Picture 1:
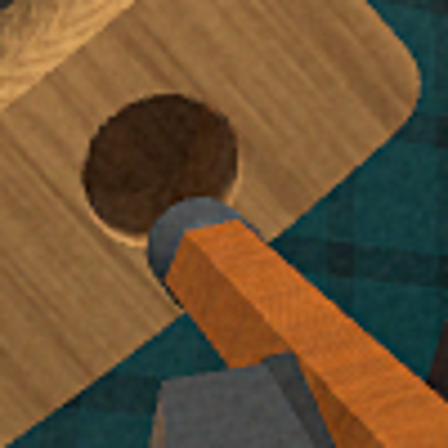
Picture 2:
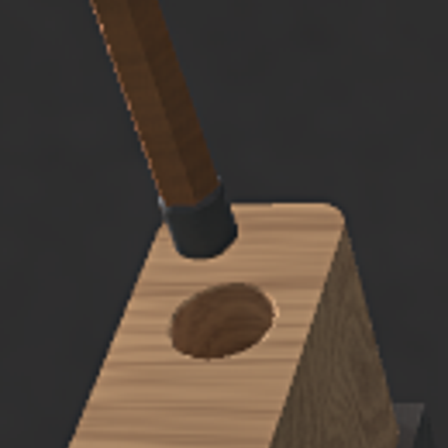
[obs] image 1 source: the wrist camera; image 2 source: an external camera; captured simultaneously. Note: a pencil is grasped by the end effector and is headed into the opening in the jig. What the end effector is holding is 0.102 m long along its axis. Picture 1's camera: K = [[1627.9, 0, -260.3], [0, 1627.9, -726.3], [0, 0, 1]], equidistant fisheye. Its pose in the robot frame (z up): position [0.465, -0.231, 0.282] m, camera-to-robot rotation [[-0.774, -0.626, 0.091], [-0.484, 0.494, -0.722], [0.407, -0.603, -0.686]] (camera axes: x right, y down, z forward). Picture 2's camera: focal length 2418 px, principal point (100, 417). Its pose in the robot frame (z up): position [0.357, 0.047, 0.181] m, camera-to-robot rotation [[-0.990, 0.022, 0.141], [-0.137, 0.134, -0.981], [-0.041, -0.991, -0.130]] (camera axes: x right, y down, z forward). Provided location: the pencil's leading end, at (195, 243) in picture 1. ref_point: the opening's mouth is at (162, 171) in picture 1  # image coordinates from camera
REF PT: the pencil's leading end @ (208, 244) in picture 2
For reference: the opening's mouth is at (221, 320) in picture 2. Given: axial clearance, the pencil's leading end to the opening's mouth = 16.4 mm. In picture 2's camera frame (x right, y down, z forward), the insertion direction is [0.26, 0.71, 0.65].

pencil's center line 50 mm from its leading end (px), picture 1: (347, 407)
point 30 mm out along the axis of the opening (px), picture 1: (224, 255)
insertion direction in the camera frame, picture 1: [0.07, 0.29, 0.95]
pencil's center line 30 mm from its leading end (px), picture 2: (148, 71)
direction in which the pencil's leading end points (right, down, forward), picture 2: [0.30, 0.74, 0.60]
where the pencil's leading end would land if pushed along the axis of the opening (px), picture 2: (234, 328)
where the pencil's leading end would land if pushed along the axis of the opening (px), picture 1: (163, 199)

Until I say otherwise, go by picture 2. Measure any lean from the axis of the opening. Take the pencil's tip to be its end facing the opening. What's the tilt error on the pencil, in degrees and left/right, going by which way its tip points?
2° right

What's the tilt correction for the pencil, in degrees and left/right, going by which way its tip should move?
2° left

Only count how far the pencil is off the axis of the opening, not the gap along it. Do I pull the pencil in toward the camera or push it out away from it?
Push it out away from the camera, 3 mm.

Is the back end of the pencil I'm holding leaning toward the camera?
No.

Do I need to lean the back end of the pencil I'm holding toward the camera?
Yes.
